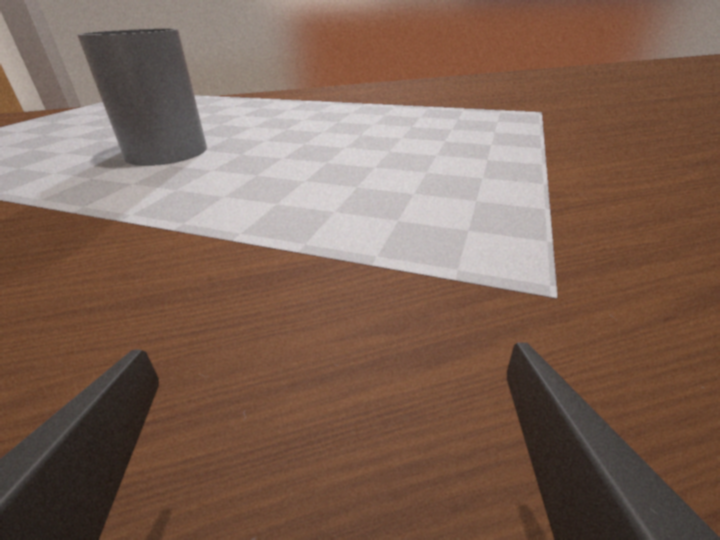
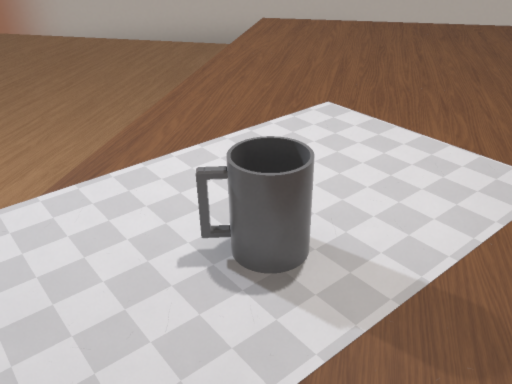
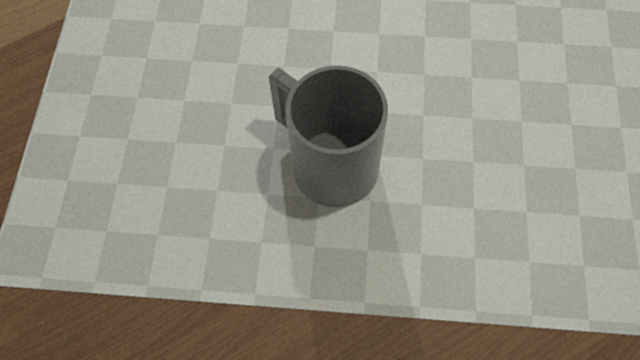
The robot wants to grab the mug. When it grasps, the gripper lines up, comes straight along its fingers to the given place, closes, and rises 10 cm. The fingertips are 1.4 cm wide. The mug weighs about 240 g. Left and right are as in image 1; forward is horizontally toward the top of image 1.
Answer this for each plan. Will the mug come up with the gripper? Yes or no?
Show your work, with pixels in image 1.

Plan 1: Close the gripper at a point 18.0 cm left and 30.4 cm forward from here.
Open fingertips: (103, 113) and (205, 110)
Their height above the table: 4.1 cm
Way in: clear.
The fingers overlap it by 2.7 cm from their tips.
Width at the pads: 7.1 cm
Once gripped, the pads press on it about 20° from head-on.
Weight: about 240 g
Center of mass: (150, 103)
The pads can hold that.
Answer: Yes
